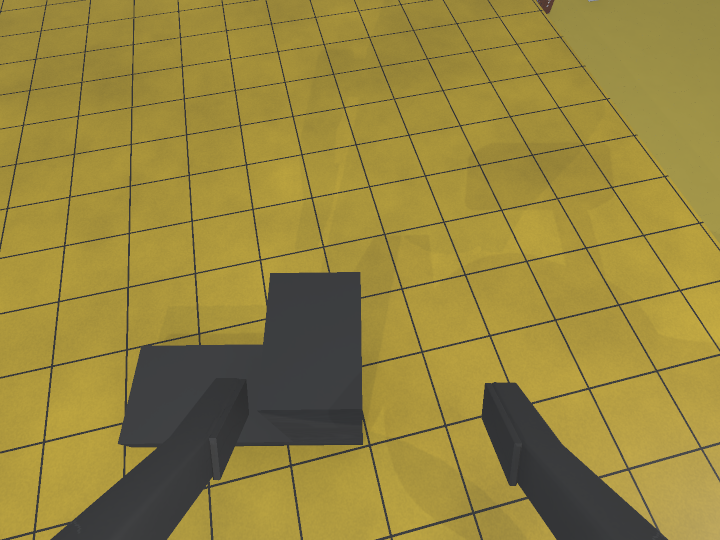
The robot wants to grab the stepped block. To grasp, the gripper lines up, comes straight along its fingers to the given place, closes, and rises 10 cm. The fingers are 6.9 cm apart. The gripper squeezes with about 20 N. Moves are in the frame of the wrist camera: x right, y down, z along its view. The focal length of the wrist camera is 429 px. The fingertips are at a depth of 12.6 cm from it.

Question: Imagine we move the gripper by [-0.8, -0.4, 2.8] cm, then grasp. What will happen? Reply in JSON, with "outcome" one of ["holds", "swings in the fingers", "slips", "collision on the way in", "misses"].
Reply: {"outcome": "holds"}

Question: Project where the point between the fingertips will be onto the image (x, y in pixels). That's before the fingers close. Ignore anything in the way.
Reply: [340, 362]

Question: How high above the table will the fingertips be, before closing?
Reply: 2.2 cm
